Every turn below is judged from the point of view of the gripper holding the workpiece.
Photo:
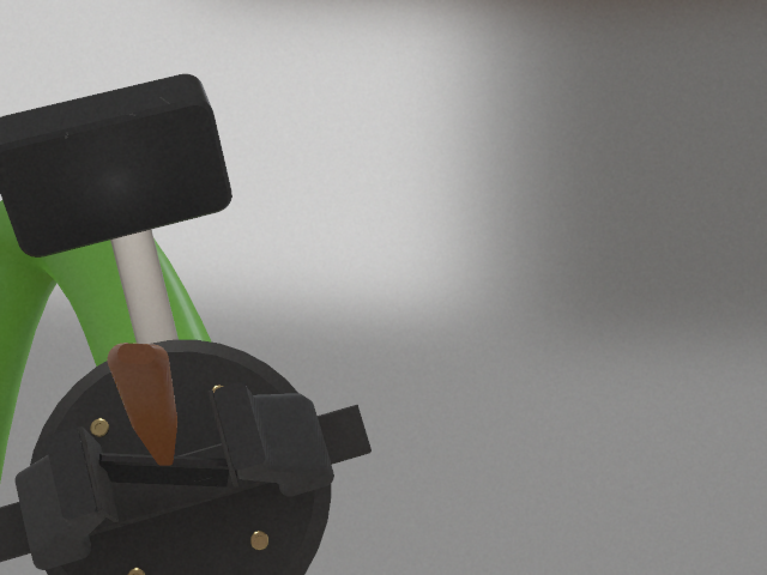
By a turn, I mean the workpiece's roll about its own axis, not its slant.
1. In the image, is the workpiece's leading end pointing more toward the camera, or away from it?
toward

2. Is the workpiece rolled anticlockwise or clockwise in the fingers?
anticlockwise

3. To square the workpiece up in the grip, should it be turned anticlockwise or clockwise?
clockwise
